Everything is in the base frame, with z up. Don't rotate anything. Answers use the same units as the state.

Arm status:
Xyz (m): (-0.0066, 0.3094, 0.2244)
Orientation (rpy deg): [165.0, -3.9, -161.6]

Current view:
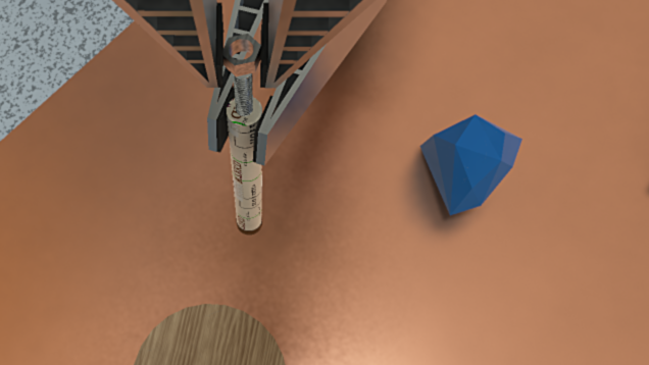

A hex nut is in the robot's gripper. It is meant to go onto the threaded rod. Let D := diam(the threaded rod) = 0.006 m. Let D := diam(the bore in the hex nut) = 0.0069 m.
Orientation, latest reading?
[165.0, -3.9, -161.6]
